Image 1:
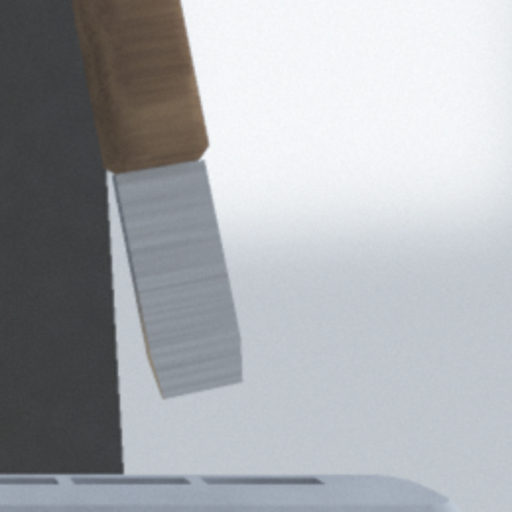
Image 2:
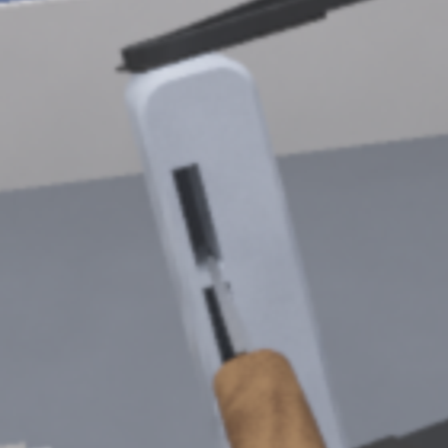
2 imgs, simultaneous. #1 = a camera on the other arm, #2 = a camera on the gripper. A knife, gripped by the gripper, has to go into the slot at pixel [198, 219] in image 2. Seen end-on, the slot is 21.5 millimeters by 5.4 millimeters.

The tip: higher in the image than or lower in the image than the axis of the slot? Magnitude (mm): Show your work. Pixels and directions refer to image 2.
Tip at (225,291), slot at (198,219)
Gap along the axis ≈ 16.7 mm
Pushed straight in, it lands at (212,272)
Its miss has a component of 53.8 px down in the image
Scale that way ≈ 5.04 px/mm
Offset = 53.8 / 5.04 = 10.7 mm
Final answer: lower, 10.7 mm
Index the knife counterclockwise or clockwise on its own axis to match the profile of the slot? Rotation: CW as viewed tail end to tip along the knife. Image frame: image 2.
clockwise
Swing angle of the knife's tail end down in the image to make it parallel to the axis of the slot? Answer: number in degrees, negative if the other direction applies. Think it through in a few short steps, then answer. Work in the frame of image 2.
Tip at (225,291)
50 mm back along its center line: (270,423)
If it were straight, that would be at (276,363)
The difference has a component of 61.9 px down in the image
At about 6.36 px/mm, that's 61.9 / 6.36 = 9.7 mm
Its tail end leans asin(9.7 / 50) = 11° that way, so its tip points up in the image
Final answer: -11
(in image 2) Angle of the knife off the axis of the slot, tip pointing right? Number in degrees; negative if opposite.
1
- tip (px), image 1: (202,390)
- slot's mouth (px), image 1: (261,480)
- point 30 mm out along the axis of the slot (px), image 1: (263,318)
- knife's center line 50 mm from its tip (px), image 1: (150,124)
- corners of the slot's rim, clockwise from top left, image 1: (198,477), (313,477), (326,484), (208,484)
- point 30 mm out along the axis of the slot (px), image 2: (221,248)
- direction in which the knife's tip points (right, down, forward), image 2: [0.02, -0.32, 0.95]
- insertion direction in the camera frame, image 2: [0.01, -0.13, 0.99]
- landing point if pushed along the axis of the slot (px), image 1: (201,480)
